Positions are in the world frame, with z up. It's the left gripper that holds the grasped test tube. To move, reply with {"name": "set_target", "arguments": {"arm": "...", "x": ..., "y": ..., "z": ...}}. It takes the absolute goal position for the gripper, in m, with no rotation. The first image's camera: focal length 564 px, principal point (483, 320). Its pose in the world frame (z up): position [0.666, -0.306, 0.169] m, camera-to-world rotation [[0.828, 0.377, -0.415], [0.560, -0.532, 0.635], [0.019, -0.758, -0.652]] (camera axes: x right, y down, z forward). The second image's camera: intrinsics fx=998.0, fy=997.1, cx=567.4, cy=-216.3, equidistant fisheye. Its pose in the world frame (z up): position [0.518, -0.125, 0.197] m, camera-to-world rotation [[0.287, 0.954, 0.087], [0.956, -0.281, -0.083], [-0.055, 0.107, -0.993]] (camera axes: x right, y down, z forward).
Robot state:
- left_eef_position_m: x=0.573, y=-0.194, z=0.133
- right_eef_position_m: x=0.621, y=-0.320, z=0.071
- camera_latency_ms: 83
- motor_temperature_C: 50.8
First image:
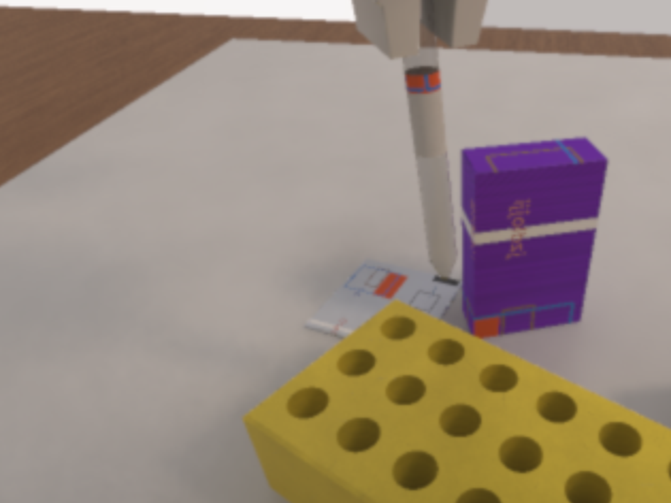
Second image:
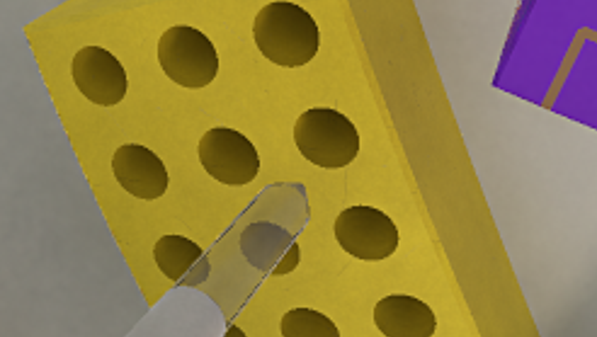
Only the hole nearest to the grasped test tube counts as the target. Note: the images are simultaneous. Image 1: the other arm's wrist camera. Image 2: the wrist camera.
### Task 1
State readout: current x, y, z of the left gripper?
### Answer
x=0.573, y=-0.194, z=0.133
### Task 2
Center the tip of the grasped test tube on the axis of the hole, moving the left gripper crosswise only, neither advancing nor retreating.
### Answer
{"name": "set_target", "arguments": {"arm": "left", "x": 0.576, "y": -0.199, "z": 0.133}}
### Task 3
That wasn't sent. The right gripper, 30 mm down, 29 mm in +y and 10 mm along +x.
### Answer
{"name": "set_target", "arguments": {"arm": "right", "x": 0.631, "y": -0.291, "z": 0.041}}
